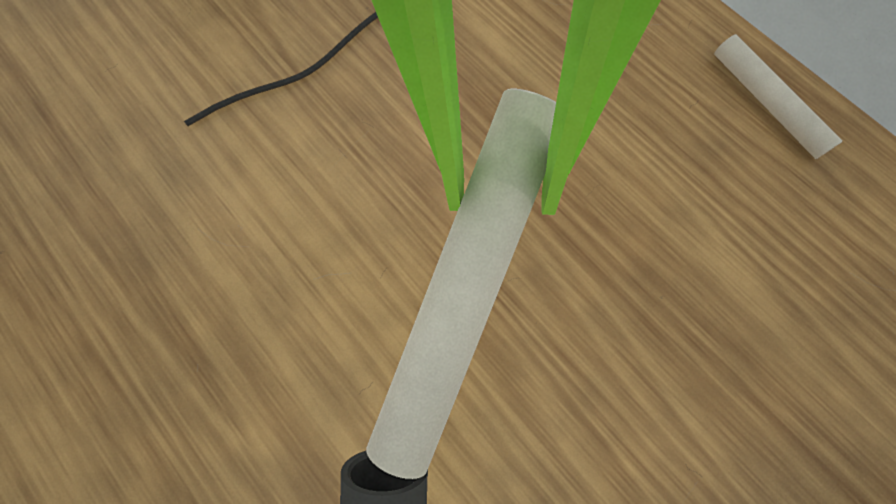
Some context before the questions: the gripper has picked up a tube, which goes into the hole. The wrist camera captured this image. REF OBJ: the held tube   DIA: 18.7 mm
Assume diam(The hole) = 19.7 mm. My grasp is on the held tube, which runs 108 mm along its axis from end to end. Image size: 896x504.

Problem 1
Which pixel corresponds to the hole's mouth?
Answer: [384, 469]

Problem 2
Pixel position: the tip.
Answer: [397, 457]

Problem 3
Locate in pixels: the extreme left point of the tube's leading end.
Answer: [366, 448]

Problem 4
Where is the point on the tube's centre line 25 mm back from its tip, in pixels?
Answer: [427, 379]

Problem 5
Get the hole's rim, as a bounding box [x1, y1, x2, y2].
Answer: [350, 452, 418, 489]

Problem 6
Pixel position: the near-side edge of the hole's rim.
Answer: [383, 489]

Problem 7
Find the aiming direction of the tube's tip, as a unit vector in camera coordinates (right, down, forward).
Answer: [-0.36, 0.93, 0.08]

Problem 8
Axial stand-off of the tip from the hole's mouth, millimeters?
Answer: 5 mm

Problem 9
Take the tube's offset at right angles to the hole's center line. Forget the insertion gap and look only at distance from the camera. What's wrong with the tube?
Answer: Too close to the camera.

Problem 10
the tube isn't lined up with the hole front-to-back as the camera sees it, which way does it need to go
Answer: back, away from the camera

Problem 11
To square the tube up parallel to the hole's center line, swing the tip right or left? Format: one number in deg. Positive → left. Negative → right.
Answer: -19.0
